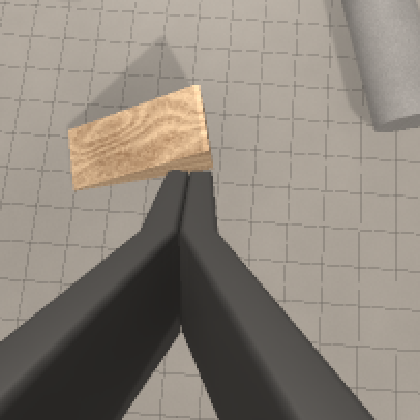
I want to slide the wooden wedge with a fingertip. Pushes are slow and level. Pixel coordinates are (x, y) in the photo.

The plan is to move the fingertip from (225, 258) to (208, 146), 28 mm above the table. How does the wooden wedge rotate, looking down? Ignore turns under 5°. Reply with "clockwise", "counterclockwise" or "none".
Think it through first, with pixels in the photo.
In the photo, it goes mostly up.
The center of mass is at (156, 140). Projected to the push's height, it's at (151, 132).
The push's line passes right of the center of mass.
Pushing up, right of the center of mass, turns it counterclockwise.
Answer: counterclockwise
